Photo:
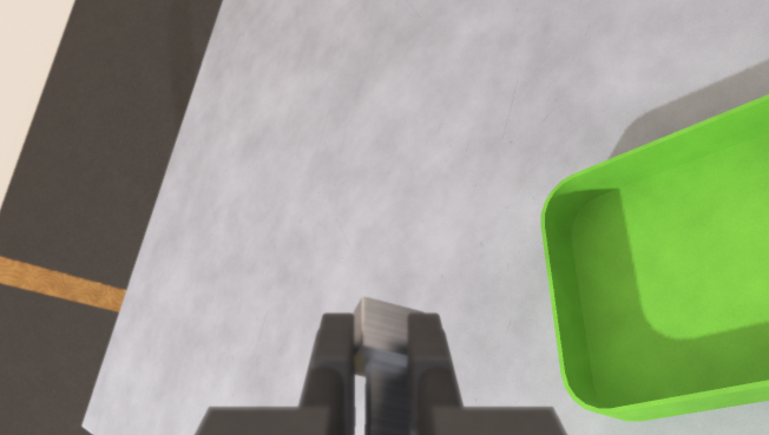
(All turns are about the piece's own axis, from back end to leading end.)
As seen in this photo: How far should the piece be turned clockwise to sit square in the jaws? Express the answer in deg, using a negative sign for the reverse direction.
-22
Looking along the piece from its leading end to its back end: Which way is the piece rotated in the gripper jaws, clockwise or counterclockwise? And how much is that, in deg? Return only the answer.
Counterclockwise, 22°
